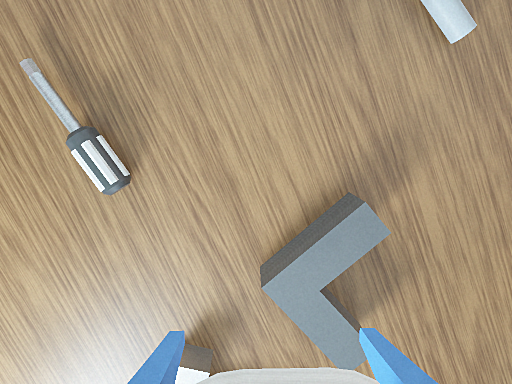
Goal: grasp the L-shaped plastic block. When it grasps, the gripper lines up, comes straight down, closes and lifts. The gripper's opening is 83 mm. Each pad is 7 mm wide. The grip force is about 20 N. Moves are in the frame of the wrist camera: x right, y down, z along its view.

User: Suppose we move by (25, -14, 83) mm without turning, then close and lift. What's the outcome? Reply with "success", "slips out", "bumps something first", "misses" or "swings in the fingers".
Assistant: success

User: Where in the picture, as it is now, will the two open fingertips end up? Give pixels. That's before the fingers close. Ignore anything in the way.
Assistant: (243, 265) and (356, 264)

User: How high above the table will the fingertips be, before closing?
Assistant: 8 mm

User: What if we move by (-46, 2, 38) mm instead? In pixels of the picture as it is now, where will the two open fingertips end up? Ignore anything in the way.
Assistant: (120, 311) and (260, 309)

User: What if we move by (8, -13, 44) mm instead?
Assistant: (214, 282) and (349, 280)

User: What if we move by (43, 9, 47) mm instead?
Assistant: (270, 316) and (403, 314)

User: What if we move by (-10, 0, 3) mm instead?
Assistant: (166, 334) and (337, 331)
